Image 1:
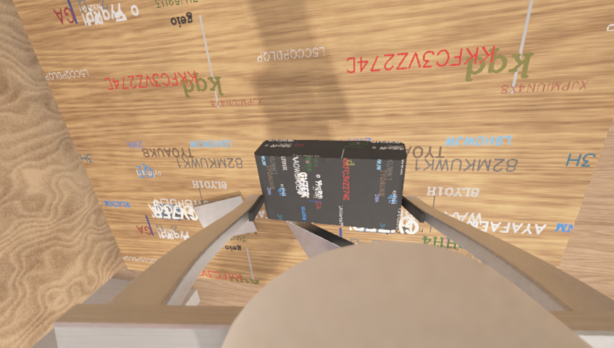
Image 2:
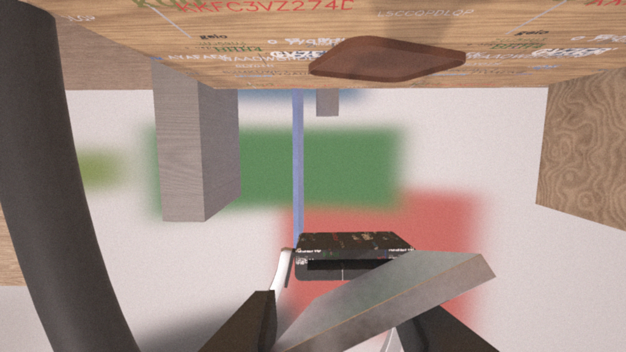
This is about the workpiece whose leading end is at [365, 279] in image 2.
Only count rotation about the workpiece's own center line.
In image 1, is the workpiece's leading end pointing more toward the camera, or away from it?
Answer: Toward
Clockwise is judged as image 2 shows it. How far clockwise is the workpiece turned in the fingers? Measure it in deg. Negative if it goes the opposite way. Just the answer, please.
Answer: -25
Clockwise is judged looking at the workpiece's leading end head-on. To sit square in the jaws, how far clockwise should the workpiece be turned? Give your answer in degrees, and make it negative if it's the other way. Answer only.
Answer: -25
